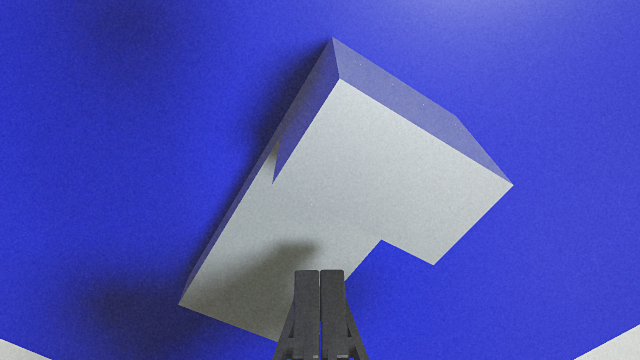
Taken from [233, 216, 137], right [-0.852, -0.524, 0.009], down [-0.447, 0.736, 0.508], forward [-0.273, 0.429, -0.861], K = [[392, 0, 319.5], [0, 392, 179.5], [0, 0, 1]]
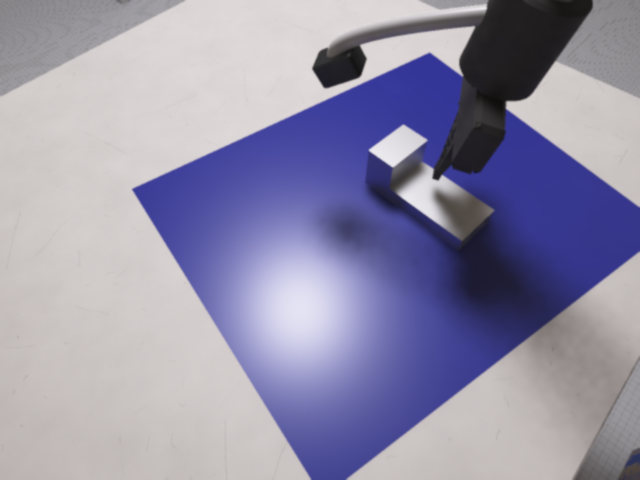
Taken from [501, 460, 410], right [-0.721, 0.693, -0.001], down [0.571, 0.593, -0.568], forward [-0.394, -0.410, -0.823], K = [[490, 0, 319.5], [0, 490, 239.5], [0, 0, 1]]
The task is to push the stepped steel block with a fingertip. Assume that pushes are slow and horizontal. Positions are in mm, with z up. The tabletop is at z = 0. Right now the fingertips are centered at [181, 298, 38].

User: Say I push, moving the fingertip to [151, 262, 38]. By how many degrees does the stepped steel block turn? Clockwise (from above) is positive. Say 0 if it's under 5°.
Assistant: 0

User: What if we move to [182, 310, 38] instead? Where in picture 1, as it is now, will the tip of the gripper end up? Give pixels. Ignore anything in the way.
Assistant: [300, 296]

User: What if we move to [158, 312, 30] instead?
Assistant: [350, 304]
